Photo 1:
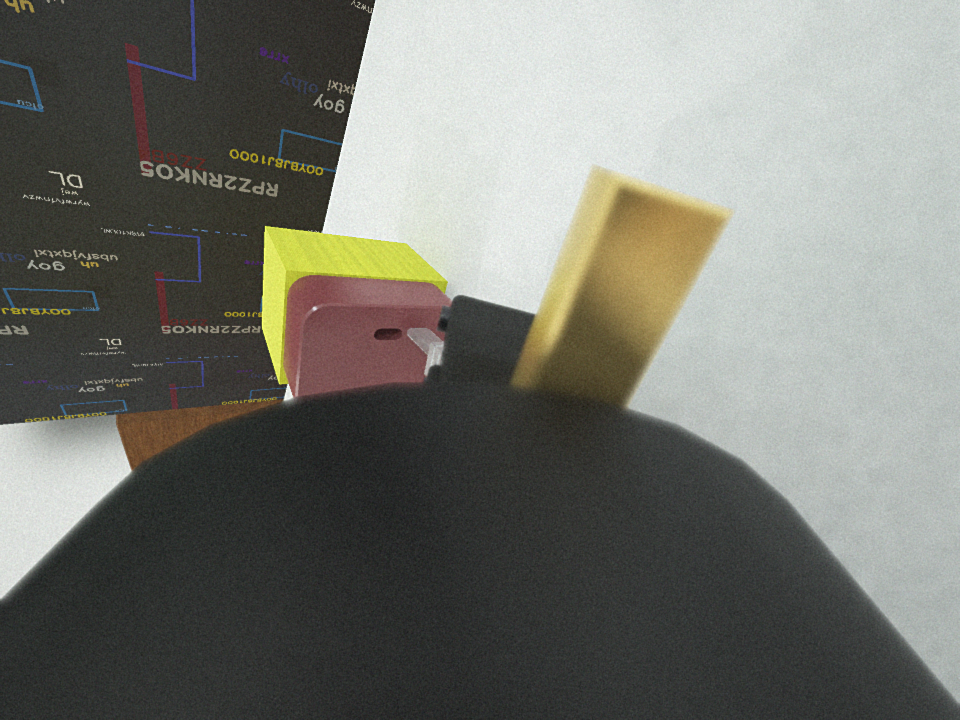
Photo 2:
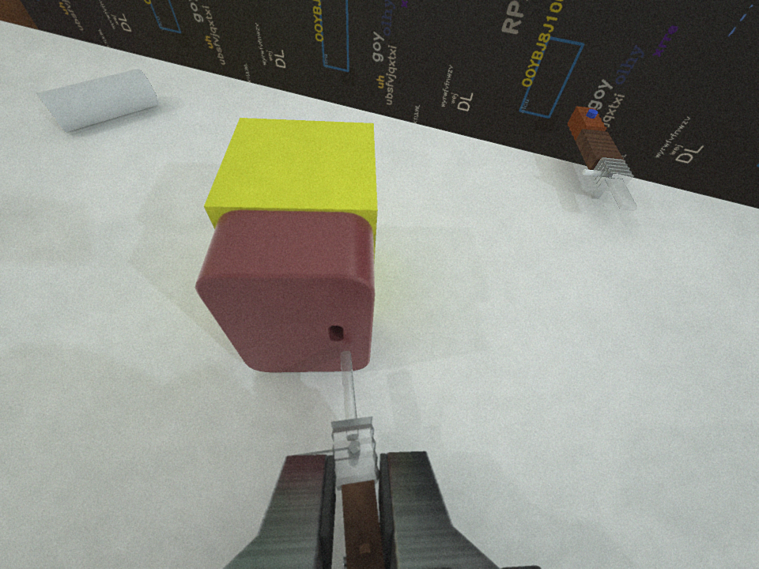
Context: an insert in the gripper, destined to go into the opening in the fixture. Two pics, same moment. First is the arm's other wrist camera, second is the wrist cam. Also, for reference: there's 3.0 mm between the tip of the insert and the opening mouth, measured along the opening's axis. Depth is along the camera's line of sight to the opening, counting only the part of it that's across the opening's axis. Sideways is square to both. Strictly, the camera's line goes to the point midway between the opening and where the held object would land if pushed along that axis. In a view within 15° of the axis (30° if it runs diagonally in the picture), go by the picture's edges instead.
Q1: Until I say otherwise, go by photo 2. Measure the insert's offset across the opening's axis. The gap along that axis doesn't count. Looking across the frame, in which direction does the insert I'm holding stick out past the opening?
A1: To the right.
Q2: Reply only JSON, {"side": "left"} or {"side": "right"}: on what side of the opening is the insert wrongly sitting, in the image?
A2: {"side": "right"}
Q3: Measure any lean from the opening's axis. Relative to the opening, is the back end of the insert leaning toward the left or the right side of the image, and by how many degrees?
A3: Toward the right side, 6 degrees
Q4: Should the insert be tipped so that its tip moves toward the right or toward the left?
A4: Its tip should move toward the right.
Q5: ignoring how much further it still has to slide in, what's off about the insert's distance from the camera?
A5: it's too far
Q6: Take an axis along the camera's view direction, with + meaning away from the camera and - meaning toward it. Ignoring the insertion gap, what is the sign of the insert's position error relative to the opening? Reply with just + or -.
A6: +
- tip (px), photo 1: (418, 332)
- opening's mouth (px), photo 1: (388, 334)
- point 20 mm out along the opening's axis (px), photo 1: (413, 369)
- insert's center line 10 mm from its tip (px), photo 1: (432, 345)
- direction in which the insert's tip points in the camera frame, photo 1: [-0.53, -0.45, 0.72]
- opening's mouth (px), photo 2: (336, 333)
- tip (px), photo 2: (345, 356)
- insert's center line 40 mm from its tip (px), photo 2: (360, 524)
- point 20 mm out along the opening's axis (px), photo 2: (332, 408)
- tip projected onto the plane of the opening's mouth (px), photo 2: (345, 347)
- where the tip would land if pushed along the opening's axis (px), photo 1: (414, 327)
